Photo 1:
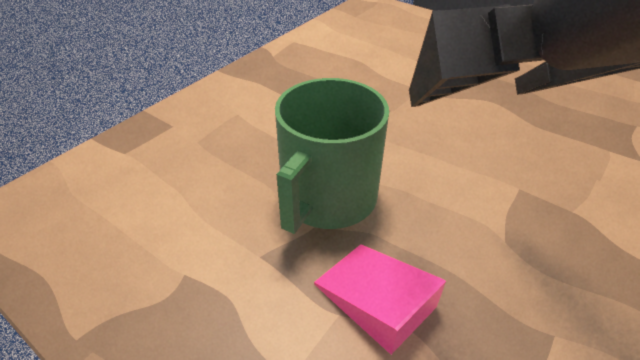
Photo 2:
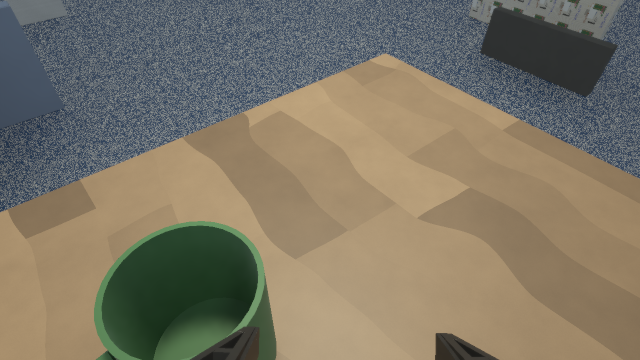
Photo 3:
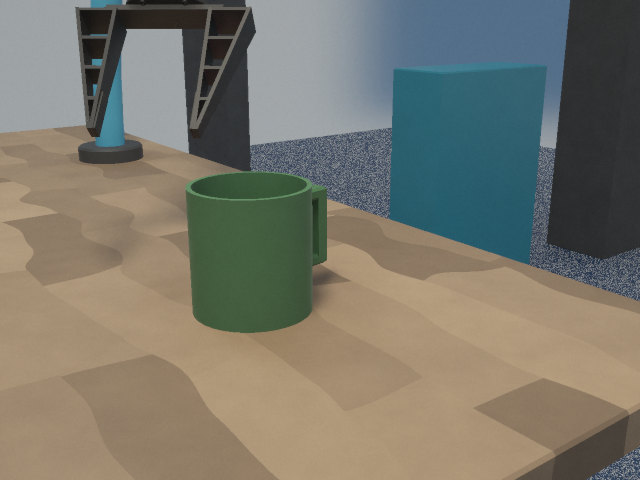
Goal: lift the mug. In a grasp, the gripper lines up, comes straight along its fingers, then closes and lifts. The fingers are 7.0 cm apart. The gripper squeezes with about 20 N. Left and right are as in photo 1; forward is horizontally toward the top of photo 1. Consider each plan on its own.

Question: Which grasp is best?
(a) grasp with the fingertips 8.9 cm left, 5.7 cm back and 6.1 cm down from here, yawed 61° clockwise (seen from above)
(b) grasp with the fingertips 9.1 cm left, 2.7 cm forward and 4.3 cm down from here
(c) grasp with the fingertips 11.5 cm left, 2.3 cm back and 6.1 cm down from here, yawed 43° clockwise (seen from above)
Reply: (c)

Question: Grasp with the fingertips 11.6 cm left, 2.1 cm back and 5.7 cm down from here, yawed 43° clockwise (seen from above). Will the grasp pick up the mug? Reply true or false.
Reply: true

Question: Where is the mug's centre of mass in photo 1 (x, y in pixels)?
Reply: (327, 164)

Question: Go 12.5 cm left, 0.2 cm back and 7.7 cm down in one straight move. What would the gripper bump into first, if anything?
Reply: The mug

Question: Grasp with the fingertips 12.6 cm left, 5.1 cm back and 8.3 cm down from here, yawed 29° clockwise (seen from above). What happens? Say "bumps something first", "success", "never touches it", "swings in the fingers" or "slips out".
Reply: never touches it

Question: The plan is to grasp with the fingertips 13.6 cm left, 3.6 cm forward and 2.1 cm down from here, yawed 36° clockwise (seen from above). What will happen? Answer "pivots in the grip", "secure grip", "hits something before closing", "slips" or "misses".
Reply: misses
